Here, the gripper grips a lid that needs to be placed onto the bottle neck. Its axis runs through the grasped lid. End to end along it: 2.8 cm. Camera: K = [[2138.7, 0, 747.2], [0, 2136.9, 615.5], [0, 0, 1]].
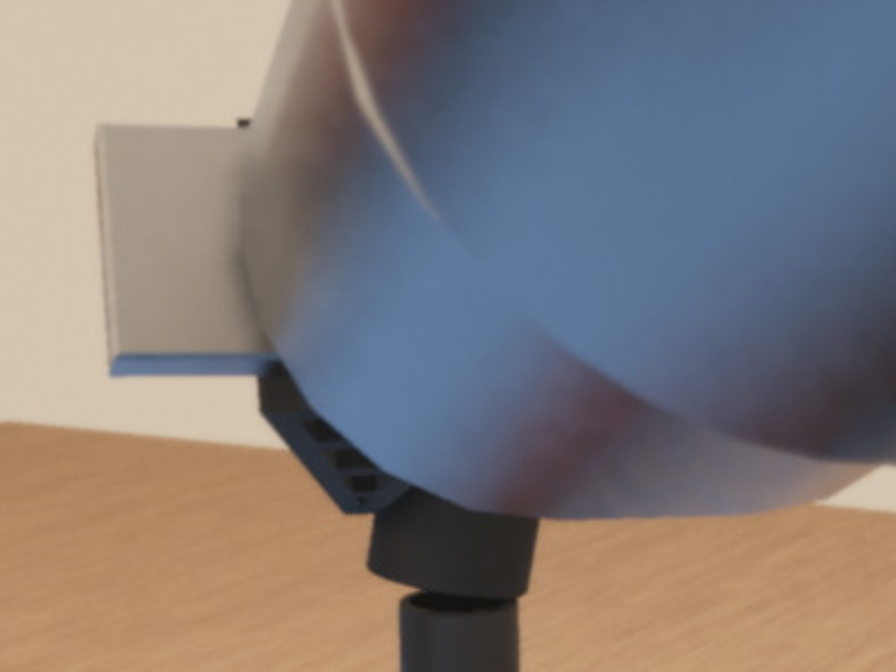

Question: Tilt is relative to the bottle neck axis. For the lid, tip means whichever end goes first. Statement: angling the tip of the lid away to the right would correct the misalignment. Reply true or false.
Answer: true
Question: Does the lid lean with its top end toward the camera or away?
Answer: away
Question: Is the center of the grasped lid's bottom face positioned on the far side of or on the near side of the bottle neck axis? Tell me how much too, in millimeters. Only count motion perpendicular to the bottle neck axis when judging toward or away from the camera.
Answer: far side, 2.1 mm
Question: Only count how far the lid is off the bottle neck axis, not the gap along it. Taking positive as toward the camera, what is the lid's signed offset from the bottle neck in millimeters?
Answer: -2.1 mm
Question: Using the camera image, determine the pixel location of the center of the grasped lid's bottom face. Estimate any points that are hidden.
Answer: x=446, y=580
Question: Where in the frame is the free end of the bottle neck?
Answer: x=458, y=599
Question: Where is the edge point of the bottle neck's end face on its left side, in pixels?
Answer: x=397, y=600
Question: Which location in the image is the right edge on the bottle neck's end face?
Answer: x=519, y=598
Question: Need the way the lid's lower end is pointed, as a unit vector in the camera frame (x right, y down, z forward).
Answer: [-0.18, 0.97, 0.17]
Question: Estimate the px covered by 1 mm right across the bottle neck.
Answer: 8.0
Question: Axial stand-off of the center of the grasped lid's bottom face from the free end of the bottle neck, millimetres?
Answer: 2.0 mm
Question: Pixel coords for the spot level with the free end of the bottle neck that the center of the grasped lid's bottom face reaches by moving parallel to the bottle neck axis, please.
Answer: x=447, y=595
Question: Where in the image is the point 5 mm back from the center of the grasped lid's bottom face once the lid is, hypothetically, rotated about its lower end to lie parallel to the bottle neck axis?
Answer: x=446, y=541
